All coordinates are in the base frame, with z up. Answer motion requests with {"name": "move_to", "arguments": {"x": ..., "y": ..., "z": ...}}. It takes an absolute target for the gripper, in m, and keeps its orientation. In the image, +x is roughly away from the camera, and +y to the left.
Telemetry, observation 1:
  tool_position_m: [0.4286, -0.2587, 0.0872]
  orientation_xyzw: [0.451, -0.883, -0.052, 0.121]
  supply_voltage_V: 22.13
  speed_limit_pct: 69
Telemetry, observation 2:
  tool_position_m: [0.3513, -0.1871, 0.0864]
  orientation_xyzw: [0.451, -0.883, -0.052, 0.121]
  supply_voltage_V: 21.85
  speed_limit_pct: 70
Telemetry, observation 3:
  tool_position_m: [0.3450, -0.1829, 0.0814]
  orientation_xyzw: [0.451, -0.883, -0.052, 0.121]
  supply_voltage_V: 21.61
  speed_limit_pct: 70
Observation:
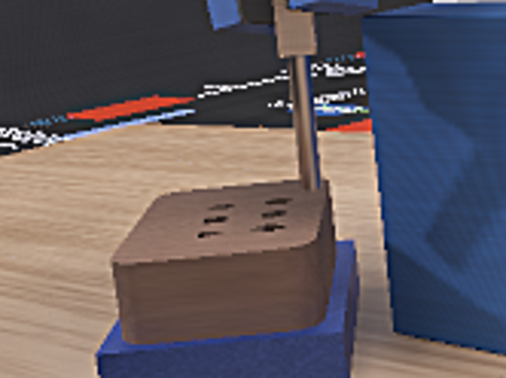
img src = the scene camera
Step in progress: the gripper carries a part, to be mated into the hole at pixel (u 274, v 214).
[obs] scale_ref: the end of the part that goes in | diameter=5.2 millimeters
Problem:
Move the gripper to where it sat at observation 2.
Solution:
{"name": "move_to", "arguments": {"x": 0.3513, "y": -0.1871, "z": 0.0864}}
